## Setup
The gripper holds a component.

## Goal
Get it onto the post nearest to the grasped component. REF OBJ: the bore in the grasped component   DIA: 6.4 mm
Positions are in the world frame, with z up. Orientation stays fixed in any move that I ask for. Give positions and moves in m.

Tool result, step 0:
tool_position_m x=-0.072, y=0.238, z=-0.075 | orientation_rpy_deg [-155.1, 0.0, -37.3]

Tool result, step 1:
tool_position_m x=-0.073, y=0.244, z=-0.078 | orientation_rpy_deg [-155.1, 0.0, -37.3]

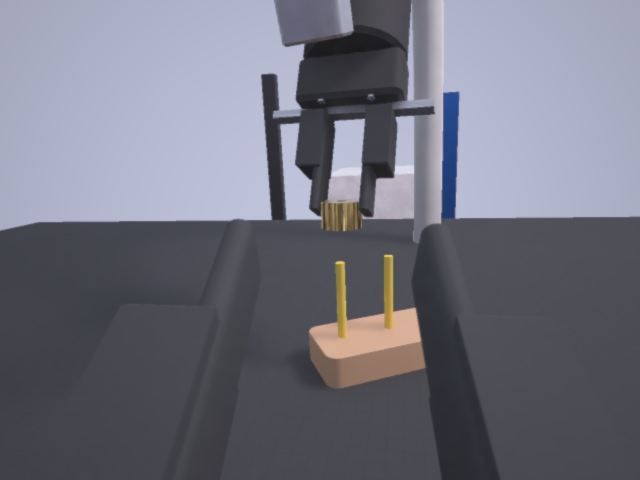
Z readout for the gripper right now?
-0.078
